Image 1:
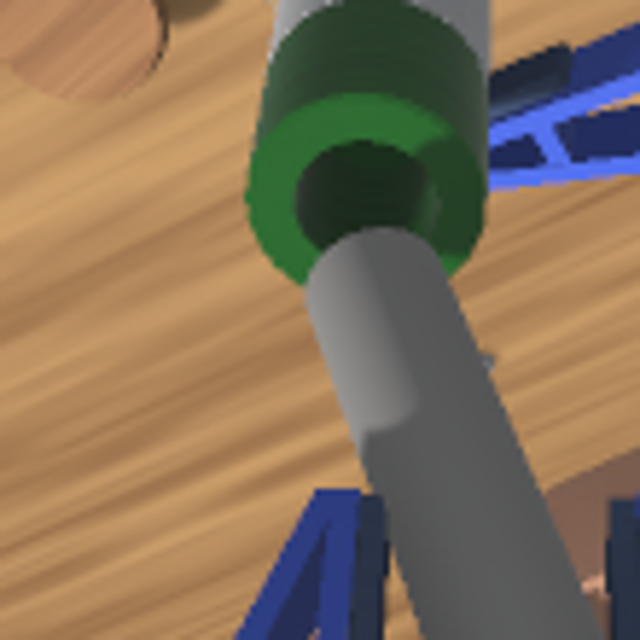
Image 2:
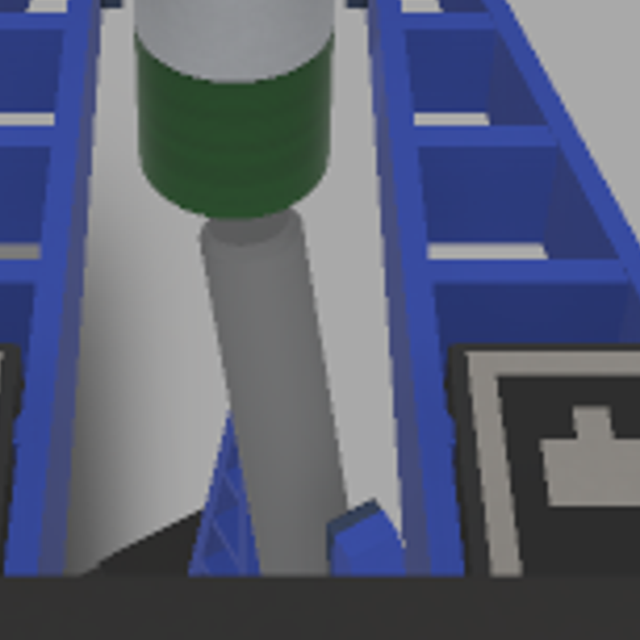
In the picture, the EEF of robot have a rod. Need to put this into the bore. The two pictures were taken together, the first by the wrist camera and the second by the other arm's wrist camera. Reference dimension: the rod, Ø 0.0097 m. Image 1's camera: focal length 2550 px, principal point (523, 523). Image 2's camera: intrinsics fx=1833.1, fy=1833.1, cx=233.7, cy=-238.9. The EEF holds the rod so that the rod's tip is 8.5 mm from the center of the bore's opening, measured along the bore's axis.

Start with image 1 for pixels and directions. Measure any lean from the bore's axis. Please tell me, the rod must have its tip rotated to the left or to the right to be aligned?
To the right.

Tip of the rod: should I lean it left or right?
Right.

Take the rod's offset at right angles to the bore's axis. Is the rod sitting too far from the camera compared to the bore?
Yes

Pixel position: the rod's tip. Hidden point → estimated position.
(372, 281)

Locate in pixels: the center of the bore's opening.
(365, 205)

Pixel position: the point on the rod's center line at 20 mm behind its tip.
(438, 450)

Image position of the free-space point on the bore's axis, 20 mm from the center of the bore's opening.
(350, 357)

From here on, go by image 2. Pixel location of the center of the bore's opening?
(234, 151)

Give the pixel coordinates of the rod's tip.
(249, 221)

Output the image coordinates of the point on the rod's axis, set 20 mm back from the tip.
(279, 396)

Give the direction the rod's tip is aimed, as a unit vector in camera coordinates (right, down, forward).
[-0.15, -0.93, -0.34]

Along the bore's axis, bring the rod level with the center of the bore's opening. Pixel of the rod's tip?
(249, 153)

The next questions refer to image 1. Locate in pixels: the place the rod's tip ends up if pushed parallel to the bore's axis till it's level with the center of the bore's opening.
(377, 219)

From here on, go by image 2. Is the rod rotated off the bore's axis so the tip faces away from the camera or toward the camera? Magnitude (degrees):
Away, 12°

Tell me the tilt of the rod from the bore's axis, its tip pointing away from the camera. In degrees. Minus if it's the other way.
12
